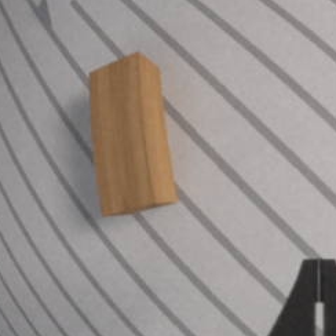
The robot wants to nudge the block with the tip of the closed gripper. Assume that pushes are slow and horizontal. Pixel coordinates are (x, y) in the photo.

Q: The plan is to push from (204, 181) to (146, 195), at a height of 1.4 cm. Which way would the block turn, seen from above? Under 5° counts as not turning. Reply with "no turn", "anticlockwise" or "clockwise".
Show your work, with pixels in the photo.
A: In the photo, it goes mostly left.
The center of mass is at (129, 135).
The push's line passes below the center of mass.
Pushing left, below the center of mass, turns it clockwise.
Answer: clockwise
